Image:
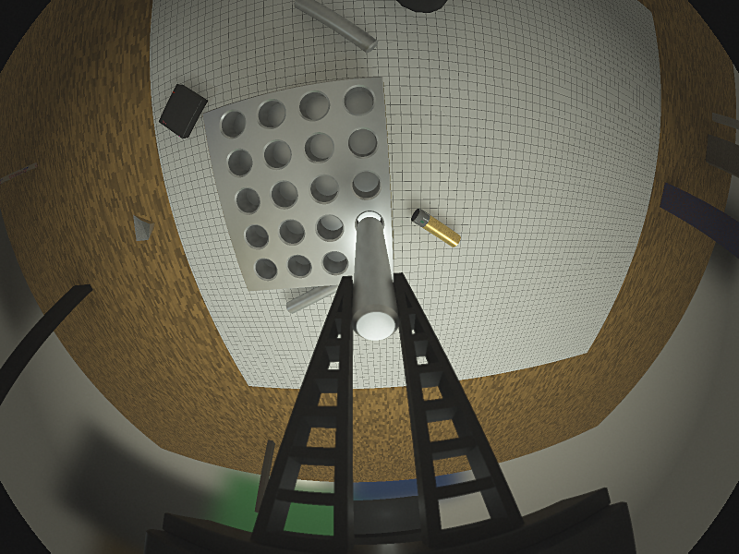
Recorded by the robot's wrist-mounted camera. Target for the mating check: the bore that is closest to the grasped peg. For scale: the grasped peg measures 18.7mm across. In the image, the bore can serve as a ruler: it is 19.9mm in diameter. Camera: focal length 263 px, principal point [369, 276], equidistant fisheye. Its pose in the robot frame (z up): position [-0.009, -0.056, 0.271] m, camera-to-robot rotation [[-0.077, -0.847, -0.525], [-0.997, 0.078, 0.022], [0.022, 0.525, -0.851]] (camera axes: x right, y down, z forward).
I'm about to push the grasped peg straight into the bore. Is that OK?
Yes. It's lined up and straight, so guide it straight in.
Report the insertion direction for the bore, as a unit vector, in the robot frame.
[0.00, 0.00, -1.00]
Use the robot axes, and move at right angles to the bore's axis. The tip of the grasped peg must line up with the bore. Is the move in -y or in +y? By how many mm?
0.1 mm -y
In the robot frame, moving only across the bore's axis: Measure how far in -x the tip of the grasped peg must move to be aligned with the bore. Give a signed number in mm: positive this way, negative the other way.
+0.2
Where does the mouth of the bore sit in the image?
[369, 224]
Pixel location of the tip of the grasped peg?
[369, 228]
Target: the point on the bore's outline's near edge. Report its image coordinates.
[368, 212]
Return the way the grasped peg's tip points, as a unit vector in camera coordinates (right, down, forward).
[-0.02, -0.52, 0.85]
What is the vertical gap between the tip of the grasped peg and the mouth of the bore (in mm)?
7.3
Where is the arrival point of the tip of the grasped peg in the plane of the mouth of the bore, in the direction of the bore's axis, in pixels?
[369, 224]
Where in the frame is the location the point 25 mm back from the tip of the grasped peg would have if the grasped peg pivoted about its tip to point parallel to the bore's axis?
[370, 242]
